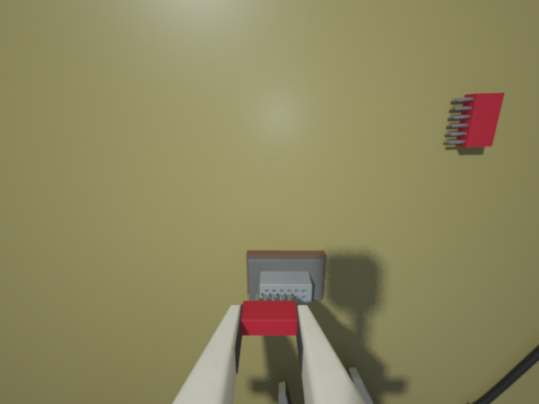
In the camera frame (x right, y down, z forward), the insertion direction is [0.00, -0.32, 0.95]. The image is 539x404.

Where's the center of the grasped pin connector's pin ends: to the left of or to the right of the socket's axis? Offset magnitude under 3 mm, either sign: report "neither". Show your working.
Leading end at (269, 298), socket at (285, 294)
Gap along the axis ≈ 10.3 mm
Pushed straight in, it lands at (269, 288)
Its miss has a component of 16.3 px to the left
Scale that way ≈ 1.46 px/mm
Offset = 16.3 / 1.46 = 11.2 mm
=> left
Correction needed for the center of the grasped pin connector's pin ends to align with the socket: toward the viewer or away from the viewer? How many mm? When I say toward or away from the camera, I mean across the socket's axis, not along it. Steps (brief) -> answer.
Leading end at (269, 298), socket at (285, 294)
Gap along the axis ≈ 10.3 mm
Pushed straight in, it lands at (269, 288)
Its miss has a component of 6.3 px toward the viewer
Scale that way ≈ 1.23 px/mm
Offset = 6.3 / 1.23 = 5.1 mm
=> away, 5.1 mm
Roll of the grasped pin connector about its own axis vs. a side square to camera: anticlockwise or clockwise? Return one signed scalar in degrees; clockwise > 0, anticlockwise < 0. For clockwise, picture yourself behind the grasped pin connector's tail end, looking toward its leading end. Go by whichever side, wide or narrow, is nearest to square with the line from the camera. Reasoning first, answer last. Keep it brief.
Across its leading end, its midline runs from (249, 298) to (288, 298)
Square to the camera, that would run from (249, 298) to (288, 298)
So it's rolled about 0°
=> 0
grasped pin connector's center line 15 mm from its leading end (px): (269, 315)
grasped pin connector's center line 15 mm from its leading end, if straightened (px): (269, 315)
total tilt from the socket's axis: 0°
